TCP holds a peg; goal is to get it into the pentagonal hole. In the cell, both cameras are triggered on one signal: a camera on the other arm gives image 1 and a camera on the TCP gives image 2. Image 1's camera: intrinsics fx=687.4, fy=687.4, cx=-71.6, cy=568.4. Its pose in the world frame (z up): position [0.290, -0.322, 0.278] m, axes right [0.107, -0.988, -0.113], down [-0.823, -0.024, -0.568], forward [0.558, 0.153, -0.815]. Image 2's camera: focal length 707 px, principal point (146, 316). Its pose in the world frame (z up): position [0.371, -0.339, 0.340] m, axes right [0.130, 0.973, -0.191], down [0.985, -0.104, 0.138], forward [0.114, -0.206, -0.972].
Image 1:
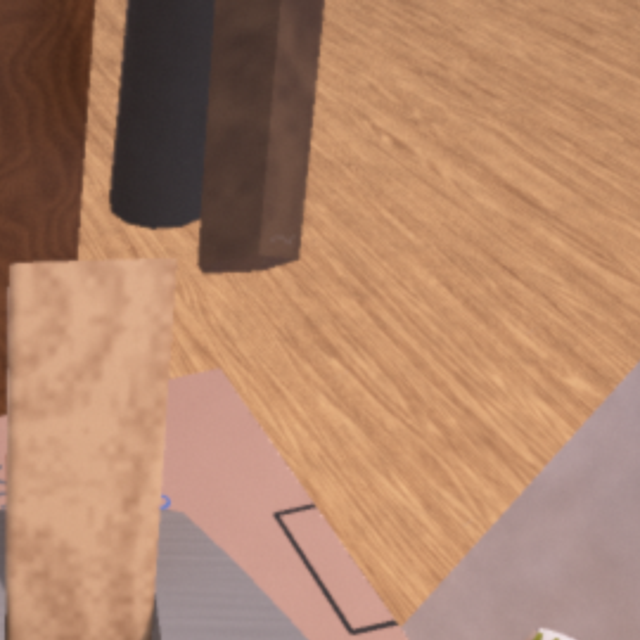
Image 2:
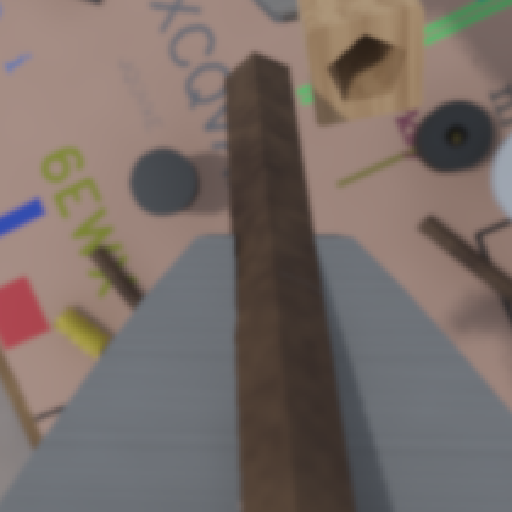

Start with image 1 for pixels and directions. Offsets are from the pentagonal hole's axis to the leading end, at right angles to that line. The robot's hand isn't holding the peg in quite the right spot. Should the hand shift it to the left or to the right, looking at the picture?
It should shift it to the left.
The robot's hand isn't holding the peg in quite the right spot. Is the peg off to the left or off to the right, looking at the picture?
It's off to the right.
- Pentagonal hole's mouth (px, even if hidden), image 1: (83, 276)
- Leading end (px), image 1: (243, 265)
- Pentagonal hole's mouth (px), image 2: (366, 70)
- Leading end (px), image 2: (257, 81)
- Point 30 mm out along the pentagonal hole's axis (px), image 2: (407, 220)
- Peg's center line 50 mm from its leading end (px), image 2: (285, 380)
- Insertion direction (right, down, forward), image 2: [0.05, -0.76, 0.64]
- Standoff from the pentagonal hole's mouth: 0.2 mm
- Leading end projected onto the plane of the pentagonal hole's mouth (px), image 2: (257, 80)
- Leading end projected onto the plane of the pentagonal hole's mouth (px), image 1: (242, 267)
